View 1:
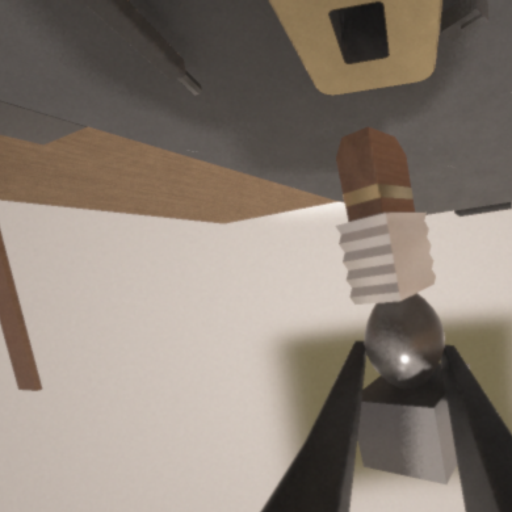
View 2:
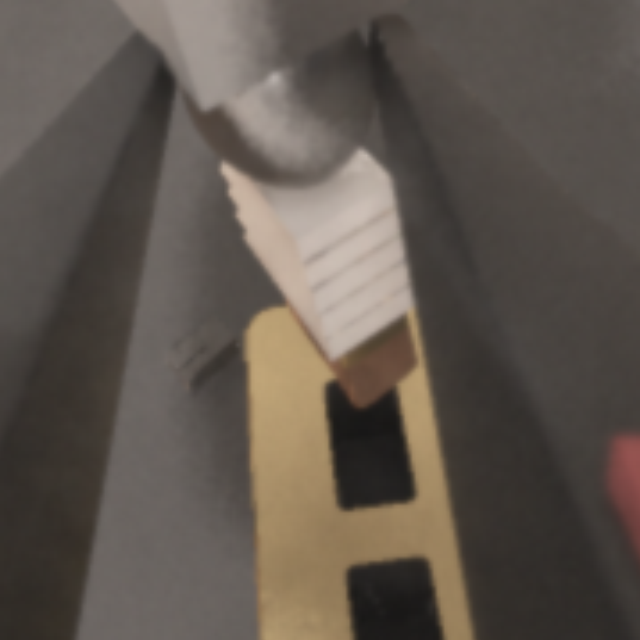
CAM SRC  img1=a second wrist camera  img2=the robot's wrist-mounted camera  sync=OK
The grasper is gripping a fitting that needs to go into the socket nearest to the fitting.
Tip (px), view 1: [369, 137]
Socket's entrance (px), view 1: [361, 36]
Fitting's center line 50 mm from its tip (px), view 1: [395, 287]
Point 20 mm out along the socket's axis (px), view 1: [368, 105]
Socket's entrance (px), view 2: [367, 437]
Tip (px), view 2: [357, 355]
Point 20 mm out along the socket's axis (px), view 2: [358, 384]
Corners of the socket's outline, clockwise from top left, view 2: [321, 381], [394, 370], [419, 501], [337, 512]
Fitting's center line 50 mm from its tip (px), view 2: [302, 167]
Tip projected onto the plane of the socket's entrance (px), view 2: [371, 436]
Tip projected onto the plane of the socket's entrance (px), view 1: [359, 37]
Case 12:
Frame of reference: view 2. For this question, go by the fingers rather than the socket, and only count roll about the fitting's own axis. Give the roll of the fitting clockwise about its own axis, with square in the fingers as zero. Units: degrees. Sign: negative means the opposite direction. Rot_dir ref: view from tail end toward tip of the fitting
-29.3
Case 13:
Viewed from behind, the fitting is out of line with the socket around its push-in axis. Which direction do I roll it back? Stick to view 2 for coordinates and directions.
Clockwise
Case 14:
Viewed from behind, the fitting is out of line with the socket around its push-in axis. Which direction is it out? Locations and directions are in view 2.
Counterclockwise
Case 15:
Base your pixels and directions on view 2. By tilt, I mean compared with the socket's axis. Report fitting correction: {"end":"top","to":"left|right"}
{"end":"top","to":"right"}
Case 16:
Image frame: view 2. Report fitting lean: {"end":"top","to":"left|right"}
{"end":"top","to":"left"}
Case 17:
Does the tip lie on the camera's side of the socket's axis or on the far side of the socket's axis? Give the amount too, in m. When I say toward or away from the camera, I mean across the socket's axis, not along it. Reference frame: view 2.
Far side, 0.0001 m
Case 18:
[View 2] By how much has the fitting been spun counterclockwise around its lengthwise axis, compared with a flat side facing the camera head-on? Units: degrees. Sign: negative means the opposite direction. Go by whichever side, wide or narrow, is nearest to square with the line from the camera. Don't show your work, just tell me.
18.6
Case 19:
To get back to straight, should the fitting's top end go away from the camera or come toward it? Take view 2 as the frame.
Toward
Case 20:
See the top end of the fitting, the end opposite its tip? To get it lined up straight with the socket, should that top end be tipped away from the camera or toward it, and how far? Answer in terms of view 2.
Toward the camera, 3.8 degrees.
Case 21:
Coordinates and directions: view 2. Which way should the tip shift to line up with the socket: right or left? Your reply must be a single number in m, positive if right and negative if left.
-0.0008
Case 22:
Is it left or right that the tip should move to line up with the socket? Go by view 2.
Left
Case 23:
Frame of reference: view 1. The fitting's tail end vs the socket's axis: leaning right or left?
Right
